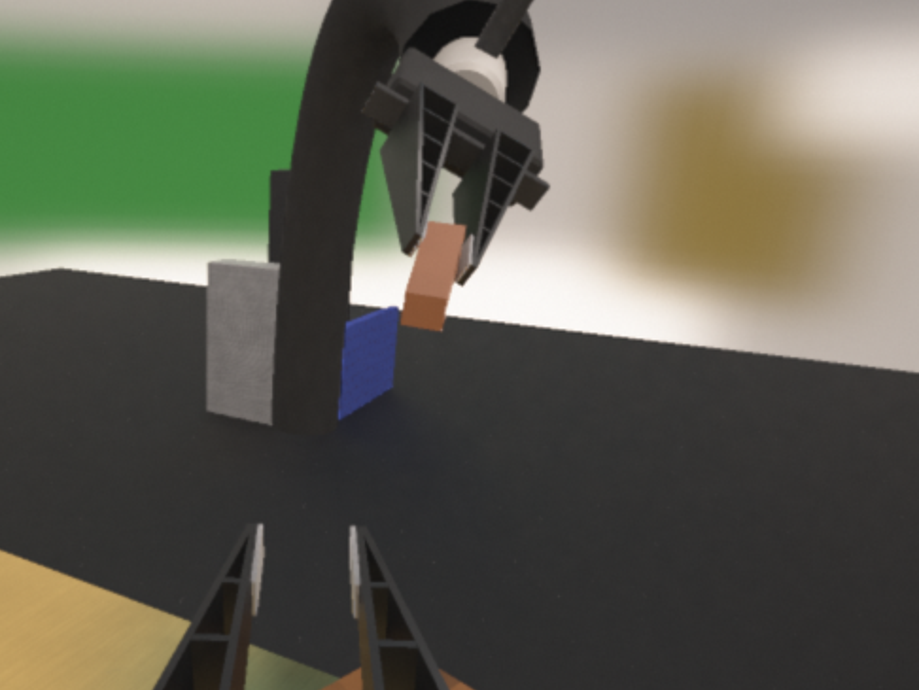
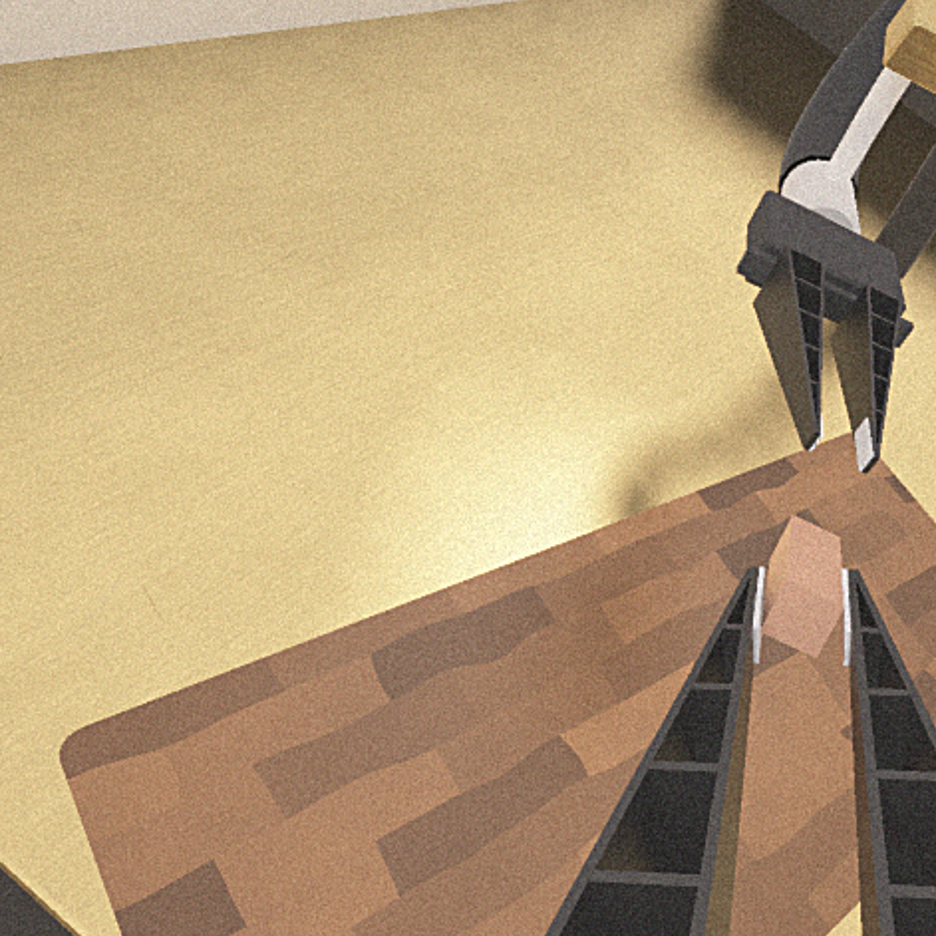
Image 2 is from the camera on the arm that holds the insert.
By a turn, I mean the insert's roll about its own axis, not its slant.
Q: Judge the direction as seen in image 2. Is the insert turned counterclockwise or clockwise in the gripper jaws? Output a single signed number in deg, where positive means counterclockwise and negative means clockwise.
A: -26
